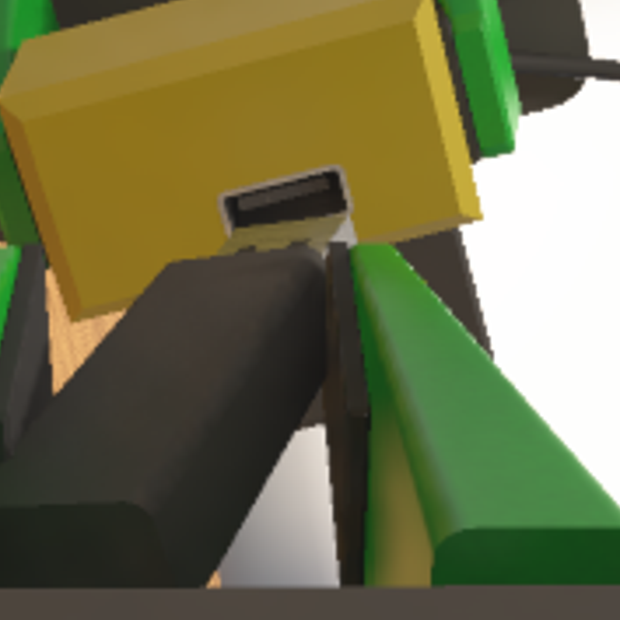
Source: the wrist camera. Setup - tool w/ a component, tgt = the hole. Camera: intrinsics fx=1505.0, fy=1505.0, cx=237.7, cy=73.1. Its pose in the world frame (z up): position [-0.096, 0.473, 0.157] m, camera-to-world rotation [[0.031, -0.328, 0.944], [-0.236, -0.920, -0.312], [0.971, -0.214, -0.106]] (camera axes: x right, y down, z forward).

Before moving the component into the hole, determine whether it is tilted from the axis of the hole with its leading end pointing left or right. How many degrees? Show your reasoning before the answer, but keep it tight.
Leading end at [297, 241]
30 mm back along its center line: [177, 413]
If it were straight, that would be at [315, 399]
The difference has a component of 140.6 px left
At about 13.02 px/mm, that's 140.6 / 13.02 = 10.8 mm
Its rear end leans asin(10.8 / 30) = 21° that way, so its leading end points right
Answer: 21° right
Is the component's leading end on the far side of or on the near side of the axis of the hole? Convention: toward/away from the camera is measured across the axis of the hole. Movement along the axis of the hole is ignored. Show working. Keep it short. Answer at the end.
Leading end at [297, 241], hole at [285, 204]
Gap along the axis ≈ 13.8 mm
Pushed straight in, it lands at [291, 188]
Its miss has a component of 14.9 px to the near side
Scale that way ≈ 8.97 px/mm
Offset = 14.9 / 8.97 = 1.7 mm
Answer: near side
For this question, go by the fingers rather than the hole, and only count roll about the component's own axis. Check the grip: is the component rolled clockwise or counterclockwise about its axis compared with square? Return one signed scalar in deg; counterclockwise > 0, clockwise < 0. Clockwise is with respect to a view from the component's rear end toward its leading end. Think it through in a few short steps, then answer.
Across its leading end, its midline runs from [291, 220] to [304, 263]
Square in the fingers, that would run from [298, 220] to [297, 262]
So it's rolled about 17° counterclockwise
Answer: 17
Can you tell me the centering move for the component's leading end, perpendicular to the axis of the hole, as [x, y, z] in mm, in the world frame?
[-0.1, -1.5, -1.0]
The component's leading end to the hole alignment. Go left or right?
left
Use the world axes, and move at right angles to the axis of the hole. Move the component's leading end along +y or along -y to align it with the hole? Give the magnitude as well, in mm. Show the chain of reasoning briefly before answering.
Move right ≈ -0.8 mm, along [0.04, -0.13, 0.99]
Move to the far side ≈ 1.7 mm, along [-0.03, -0.99, -0.13]
y: -0.8 × -0.13 + 1.7 × -0.99 = -1.6 mm
Answer: 1.6 mm -y
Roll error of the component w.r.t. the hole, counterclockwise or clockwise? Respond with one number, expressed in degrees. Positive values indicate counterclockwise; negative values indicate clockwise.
2
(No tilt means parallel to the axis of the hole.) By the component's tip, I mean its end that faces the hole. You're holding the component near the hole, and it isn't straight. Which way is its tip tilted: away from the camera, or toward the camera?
toward
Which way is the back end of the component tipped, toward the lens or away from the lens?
Away from the lens
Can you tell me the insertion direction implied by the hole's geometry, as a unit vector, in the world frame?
[1.00, -0.03, -0.05]
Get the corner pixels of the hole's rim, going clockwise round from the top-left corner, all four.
[222, 197], [337, 168], [348, 210], [234, 239]
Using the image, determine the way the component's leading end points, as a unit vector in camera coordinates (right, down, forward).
[0.35, -0.35, 0.87]
